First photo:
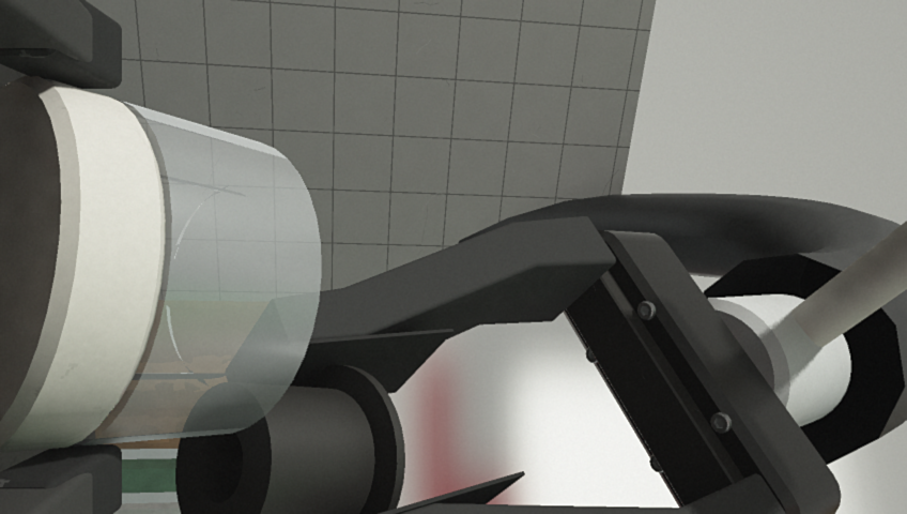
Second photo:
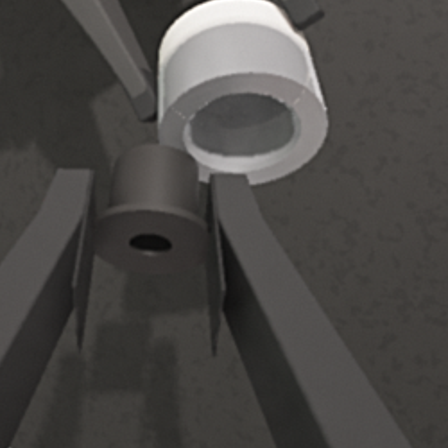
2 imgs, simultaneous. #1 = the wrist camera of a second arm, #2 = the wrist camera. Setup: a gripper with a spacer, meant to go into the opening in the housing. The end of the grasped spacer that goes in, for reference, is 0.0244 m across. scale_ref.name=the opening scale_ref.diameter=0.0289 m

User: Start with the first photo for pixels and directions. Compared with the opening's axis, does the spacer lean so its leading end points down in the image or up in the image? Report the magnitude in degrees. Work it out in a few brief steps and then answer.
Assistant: Leading end at (220, 463)
20 mm back along its center line: (321, 460)
If it were straight, that would be at (322, 451)
The difference has a component of 8.5 px down in the image
At about 5.98 px/mm, that's 8.5 / 5.98 = 1.4 mm
Its rear end leans asin(1.4 / 20) = 4° that way, so its leading end points up in the image
Answer: 4° up
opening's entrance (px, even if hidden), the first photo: (224, 284)
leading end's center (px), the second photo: (156, 171)
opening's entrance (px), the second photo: (242, 135)
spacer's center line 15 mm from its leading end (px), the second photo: (152, 216)
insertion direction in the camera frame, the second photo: [0.00, -0.71, 0.71]
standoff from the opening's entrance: 1.2 mm
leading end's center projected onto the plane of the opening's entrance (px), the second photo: (156, 167)
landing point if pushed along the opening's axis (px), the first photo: (213, 464)
